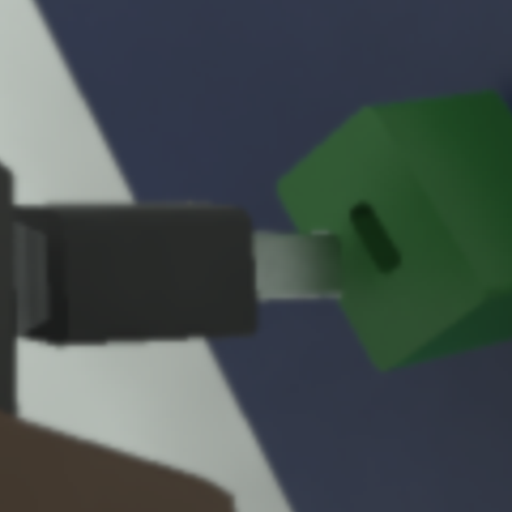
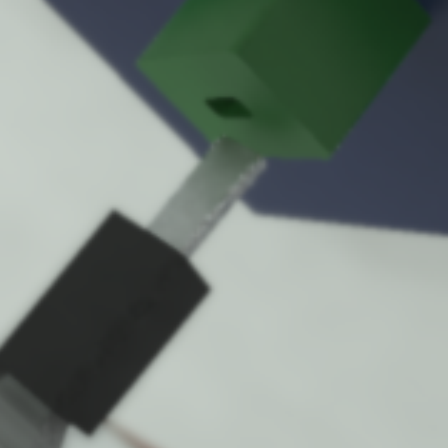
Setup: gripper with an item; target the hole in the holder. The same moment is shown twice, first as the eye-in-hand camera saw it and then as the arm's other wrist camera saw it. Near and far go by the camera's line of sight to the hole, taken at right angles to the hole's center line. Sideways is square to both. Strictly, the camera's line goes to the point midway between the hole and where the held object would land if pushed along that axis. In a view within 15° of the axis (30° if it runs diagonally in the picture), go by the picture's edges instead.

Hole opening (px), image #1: [374, 237]
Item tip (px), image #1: [333, 263]
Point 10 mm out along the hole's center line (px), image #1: [282, 255]
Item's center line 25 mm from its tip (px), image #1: [60, 272]
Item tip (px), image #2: [244, 149]
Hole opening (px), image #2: [228, 107]
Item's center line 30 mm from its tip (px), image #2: [19, 422]
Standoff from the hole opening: 2 mm
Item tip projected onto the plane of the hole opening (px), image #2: [254, 135]
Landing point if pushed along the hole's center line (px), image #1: [347, 260]
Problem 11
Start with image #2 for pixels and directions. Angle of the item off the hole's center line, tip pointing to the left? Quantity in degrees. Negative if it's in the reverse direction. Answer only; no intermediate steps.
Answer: -2
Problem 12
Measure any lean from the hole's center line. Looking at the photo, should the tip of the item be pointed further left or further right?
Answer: It should be pointed further left.
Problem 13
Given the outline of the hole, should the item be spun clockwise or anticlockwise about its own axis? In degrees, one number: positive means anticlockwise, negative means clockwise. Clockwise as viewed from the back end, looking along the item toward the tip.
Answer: 31
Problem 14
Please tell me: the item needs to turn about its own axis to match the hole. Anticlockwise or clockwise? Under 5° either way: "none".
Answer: Anticlockwise
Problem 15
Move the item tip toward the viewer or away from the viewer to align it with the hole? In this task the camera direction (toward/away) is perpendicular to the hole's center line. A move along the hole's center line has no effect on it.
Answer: Toward
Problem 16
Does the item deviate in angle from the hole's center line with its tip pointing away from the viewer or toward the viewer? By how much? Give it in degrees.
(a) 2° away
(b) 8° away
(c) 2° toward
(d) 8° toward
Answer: d
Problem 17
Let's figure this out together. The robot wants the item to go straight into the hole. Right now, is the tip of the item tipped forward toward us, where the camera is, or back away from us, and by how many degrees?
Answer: Forward toward us, 8 degrees.
